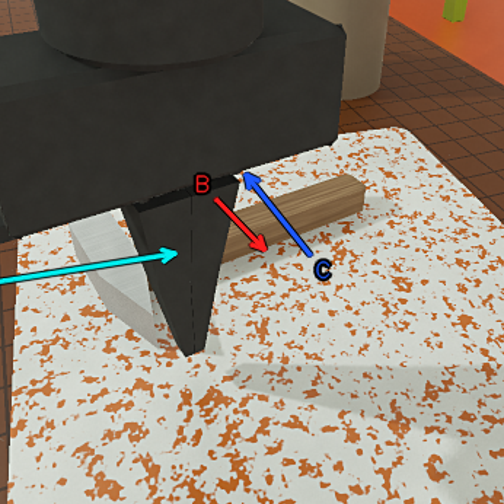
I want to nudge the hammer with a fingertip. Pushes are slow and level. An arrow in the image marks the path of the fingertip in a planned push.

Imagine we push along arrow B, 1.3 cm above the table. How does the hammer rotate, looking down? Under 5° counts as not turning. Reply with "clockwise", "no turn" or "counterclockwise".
clockwise
